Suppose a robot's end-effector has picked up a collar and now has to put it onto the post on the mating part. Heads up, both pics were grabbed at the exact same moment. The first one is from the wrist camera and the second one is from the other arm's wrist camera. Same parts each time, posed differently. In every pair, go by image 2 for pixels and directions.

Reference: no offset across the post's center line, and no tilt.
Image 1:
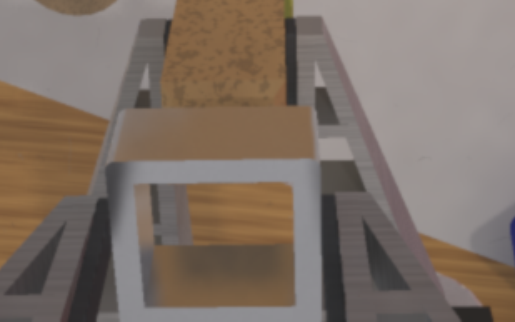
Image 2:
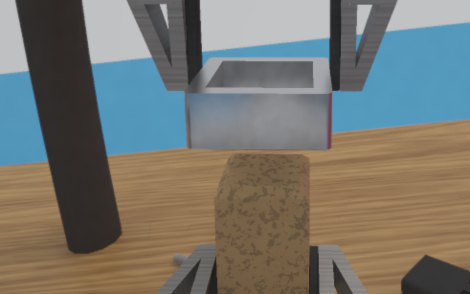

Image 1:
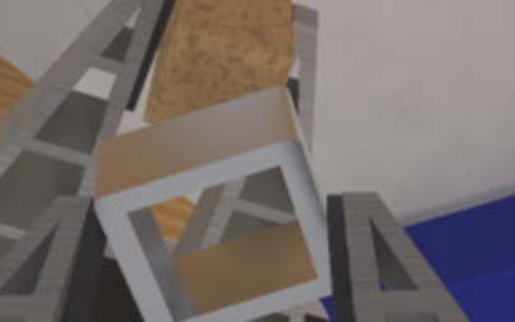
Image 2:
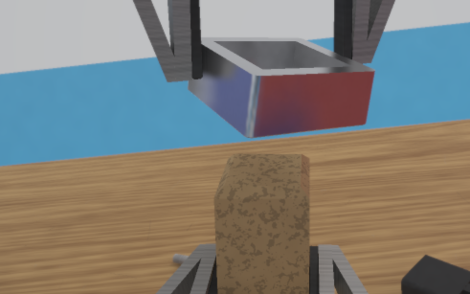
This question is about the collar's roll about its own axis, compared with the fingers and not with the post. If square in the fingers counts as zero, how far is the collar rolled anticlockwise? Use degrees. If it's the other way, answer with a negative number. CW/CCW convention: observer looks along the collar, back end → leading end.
14

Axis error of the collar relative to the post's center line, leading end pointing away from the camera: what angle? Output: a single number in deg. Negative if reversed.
0

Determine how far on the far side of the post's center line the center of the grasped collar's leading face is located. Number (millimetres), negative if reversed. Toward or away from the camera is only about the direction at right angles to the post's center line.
-3.7

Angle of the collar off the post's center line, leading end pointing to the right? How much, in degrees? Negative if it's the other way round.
-8
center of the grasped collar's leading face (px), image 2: (274, 106)
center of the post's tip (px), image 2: (265, 168)
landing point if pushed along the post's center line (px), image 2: (275, 175)
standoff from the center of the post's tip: 16.7 mm
